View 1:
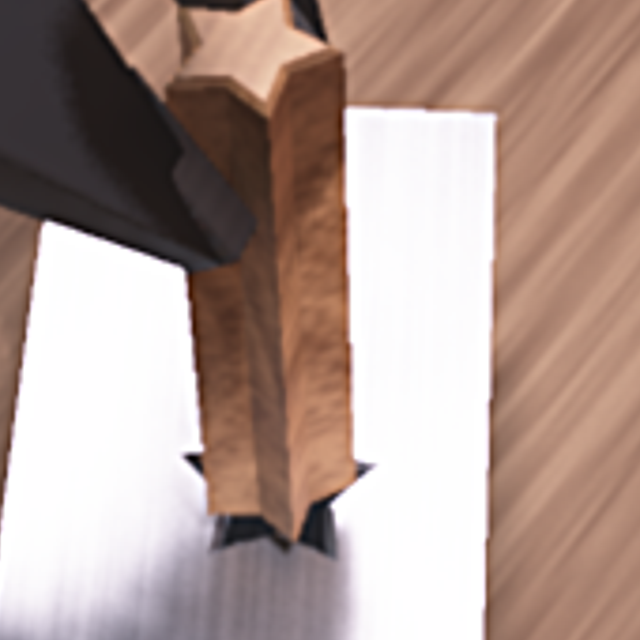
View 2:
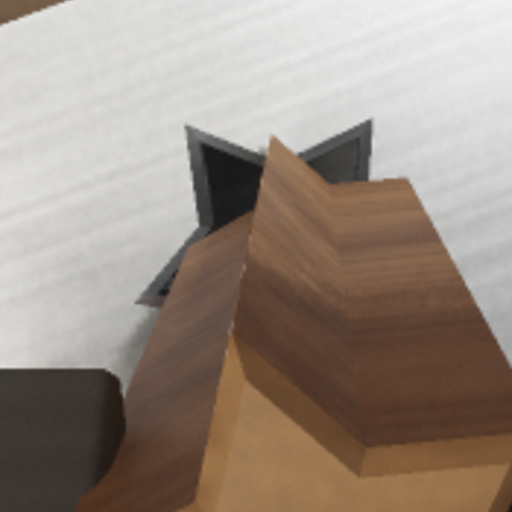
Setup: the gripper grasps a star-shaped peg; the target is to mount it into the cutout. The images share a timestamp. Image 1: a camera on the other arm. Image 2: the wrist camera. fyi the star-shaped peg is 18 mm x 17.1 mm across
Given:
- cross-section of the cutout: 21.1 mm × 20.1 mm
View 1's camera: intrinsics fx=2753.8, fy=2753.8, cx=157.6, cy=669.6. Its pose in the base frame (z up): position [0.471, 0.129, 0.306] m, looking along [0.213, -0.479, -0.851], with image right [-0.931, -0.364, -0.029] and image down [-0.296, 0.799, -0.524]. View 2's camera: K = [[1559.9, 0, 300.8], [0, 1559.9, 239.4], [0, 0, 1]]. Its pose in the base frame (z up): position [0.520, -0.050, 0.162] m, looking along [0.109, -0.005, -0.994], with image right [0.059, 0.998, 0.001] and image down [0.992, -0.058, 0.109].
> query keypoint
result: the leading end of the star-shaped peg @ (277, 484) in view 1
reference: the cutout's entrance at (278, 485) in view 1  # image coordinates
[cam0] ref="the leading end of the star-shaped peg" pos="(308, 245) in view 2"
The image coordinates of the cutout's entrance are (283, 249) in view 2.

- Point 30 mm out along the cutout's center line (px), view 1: (280, 328)
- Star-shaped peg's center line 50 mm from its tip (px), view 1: (257, 195)
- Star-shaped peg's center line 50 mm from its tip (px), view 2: (313, 421)
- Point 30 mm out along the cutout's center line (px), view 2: (278, 305)
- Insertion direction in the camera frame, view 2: [0.00, -0.11, 0.99]
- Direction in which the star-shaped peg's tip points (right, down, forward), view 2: [0.00, -0.16, 0.99]
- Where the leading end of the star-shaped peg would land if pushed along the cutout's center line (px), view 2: (308, 240)
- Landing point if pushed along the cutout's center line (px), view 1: (277, 500)
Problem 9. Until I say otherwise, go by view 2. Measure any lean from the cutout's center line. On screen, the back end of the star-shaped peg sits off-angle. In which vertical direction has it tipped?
Down
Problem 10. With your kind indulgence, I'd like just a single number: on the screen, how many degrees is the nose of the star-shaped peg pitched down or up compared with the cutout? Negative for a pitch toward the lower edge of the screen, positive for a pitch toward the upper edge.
+3.1°
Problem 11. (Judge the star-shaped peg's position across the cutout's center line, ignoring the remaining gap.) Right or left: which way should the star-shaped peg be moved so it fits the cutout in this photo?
left
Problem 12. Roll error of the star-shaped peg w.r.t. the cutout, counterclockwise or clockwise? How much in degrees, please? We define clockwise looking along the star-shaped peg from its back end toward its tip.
Clockwise, 19.9 degrees
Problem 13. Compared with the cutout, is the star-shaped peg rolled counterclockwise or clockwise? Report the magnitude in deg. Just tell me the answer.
Clockwise, 19.9 degrees
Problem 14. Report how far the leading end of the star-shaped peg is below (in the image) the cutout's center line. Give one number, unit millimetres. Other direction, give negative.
-0.7
